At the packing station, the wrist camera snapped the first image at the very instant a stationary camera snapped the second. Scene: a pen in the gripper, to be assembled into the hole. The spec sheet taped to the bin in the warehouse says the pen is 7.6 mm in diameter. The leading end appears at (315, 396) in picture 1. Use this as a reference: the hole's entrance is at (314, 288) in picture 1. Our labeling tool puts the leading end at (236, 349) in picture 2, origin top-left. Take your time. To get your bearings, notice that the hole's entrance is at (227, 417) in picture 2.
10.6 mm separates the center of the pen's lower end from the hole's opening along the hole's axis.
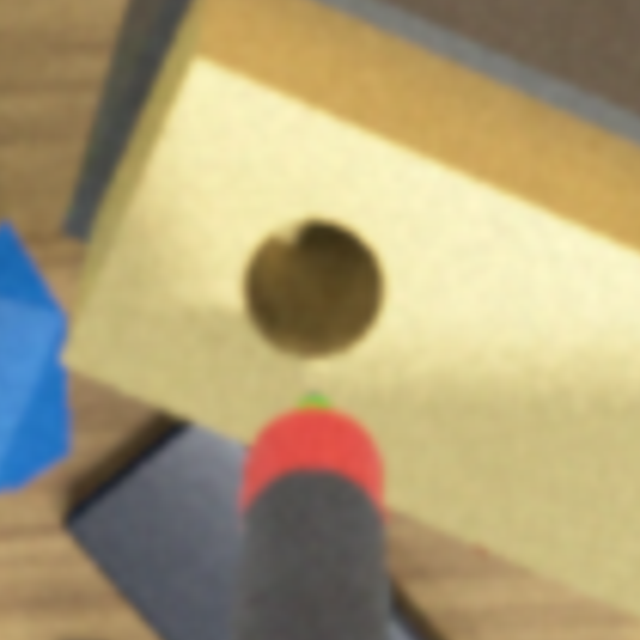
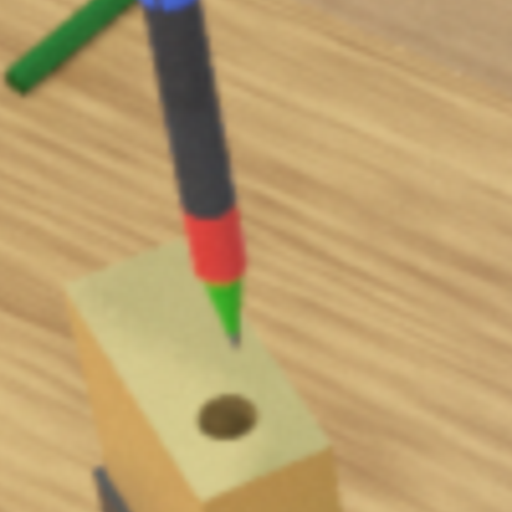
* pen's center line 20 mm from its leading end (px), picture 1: (313, 486)
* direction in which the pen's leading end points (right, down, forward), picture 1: [0.03, -0.26, 0.96]
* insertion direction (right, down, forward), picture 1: [0.02, -0.27, 0.96]
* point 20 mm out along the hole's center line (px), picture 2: (209, 322)
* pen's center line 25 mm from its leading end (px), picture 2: (213, 226)
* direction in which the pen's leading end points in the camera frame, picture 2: [-0.03, 0.57, 0.82]
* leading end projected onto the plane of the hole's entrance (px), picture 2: (245, 399)
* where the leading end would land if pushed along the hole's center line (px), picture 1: (315, 354)

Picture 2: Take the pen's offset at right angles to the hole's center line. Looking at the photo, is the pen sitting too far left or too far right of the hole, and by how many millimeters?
Too far right, 3.0 mm

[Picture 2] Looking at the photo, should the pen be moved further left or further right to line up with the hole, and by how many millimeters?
Further left, 3.0 mm

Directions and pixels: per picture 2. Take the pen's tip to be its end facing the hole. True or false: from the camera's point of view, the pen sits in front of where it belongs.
False
